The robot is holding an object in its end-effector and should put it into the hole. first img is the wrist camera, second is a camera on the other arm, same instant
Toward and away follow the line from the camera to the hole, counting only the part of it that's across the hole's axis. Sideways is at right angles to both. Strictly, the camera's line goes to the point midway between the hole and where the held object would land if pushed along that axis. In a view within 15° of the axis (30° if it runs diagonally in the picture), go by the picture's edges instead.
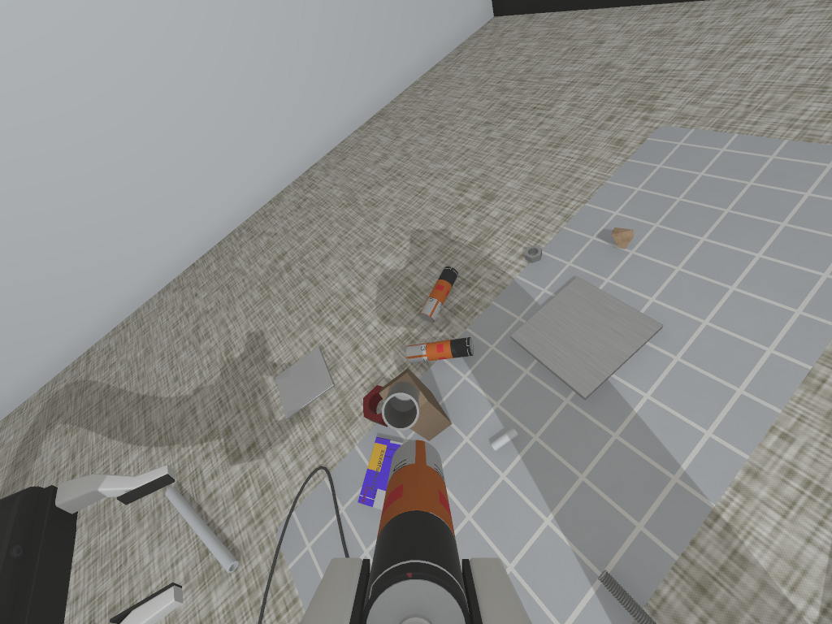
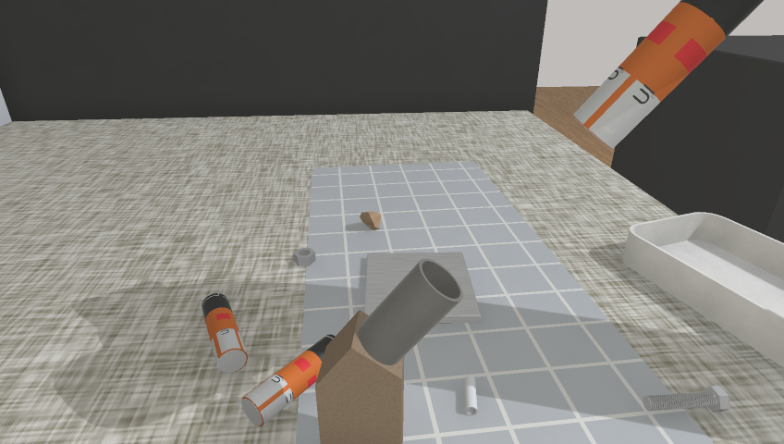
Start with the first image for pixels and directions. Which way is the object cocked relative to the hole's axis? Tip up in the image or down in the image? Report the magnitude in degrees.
0.0°
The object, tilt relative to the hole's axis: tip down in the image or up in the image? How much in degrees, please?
0.0°
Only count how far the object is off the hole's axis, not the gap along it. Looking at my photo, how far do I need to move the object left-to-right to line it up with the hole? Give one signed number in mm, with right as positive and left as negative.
-9.9 mm
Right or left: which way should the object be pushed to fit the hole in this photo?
It should be pushed to the left.
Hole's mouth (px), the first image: (400,411)
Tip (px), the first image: (416,465)
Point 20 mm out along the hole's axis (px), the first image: (398,421)
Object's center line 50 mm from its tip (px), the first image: (416,565)
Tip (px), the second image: (591,132)
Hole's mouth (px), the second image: (441,279)
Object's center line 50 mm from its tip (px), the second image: (711,10)
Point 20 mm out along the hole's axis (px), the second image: (474,245)
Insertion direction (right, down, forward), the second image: [-0.60, 0.70, 0.39]
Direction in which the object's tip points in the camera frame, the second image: [-0.60, 0.70, 0.39]
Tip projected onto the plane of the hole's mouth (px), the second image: (451,276)
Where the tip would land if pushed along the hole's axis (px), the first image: (416,411)
